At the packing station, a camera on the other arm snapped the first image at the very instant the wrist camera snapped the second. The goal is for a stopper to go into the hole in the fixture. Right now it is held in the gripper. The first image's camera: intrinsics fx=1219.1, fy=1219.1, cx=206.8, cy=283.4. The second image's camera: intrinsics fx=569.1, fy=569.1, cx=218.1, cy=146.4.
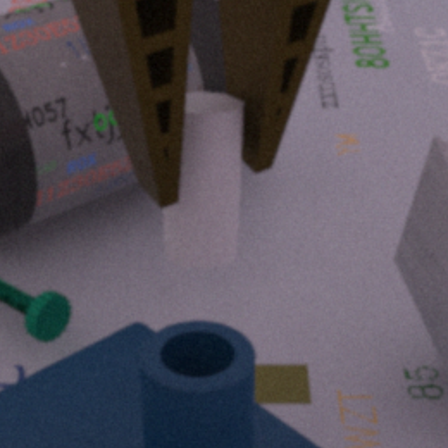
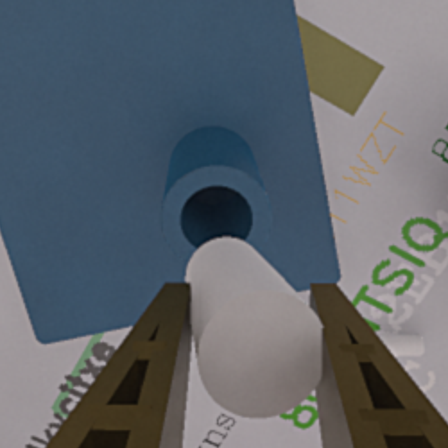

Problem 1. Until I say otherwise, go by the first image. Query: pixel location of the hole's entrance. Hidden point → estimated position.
(197, 353)
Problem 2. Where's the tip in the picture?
(200, 255)
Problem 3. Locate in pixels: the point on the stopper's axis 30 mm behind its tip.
(200, 115)
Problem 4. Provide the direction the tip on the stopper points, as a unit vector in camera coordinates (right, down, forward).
[0.00, 0.92, 0.39]
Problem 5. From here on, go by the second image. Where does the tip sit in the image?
(225, 276)
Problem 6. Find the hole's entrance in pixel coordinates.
(216, 220)
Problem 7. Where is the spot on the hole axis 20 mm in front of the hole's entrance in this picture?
(219, 259)
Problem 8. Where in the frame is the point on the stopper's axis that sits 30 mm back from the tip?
(259, 346)
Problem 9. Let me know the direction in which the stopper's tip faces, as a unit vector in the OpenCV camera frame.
[-0.14, -0.08, 0.99]
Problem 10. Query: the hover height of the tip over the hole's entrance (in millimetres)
26.0 mm
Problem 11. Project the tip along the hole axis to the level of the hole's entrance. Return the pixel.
(220, 222)
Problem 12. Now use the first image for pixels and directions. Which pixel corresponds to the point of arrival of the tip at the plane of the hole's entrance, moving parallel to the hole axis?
(202, 354)
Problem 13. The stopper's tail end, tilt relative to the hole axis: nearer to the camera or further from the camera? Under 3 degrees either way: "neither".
Further
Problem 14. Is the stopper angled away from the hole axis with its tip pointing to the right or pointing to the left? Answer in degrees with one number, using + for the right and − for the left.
-1
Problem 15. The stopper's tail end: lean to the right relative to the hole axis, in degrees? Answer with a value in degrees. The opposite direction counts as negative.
+1
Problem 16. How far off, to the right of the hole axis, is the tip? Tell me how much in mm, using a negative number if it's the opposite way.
+1.0
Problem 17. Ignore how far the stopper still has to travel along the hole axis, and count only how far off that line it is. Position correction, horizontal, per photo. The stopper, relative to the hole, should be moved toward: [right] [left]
Left
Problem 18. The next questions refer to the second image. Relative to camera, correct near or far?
Near
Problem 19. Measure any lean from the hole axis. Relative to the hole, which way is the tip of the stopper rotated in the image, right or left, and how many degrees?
Left, 7 degrees
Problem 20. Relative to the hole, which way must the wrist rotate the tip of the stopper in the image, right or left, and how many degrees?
Right, 7 degrees
